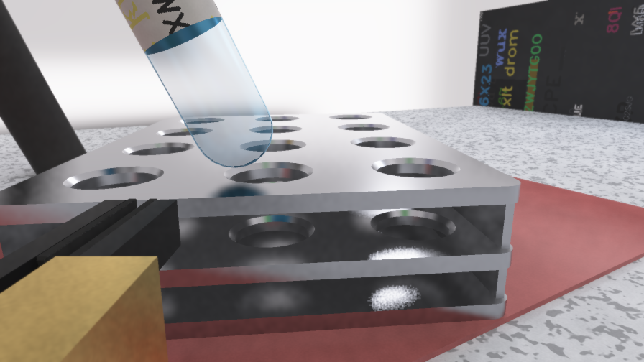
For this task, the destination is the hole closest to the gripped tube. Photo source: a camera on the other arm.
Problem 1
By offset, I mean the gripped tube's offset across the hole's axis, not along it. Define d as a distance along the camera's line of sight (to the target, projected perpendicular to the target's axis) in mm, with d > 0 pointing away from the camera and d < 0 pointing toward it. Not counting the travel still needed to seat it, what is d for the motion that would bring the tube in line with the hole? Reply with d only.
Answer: 4.3
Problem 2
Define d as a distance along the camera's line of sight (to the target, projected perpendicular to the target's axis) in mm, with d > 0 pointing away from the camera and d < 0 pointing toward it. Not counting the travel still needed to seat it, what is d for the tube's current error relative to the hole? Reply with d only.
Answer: -4.3
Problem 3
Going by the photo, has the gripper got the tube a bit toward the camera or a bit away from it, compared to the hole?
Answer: A bit toward the camera, 4.3 mm.
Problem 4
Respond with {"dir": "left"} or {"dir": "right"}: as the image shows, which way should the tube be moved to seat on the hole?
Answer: {"dir": "right"}
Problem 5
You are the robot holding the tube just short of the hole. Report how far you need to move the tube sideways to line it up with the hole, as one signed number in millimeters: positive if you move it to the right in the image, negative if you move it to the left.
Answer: +6.1 mm
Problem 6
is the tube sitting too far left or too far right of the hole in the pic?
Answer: too far left
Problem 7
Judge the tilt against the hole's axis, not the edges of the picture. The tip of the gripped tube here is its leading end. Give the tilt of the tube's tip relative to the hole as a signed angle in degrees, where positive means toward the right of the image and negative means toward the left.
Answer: +24°
